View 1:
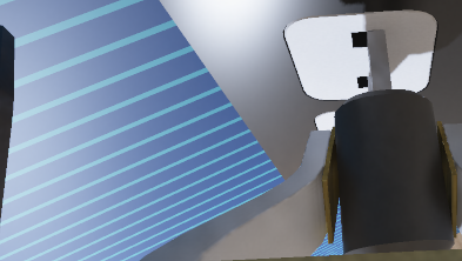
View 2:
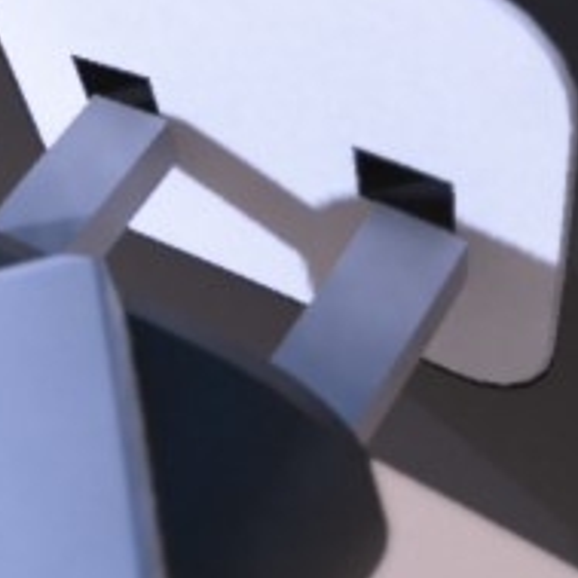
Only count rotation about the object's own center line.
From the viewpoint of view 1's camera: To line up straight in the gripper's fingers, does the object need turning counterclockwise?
Yes

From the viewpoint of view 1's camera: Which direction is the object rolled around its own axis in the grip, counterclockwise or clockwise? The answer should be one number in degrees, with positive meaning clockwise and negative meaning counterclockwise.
2.6

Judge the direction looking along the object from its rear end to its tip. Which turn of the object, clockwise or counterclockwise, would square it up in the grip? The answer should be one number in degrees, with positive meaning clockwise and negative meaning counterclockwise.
-2.6

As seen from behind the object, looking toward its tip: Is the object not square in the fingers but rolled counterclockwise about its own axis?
No

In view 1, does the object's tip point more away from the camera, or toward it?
Away
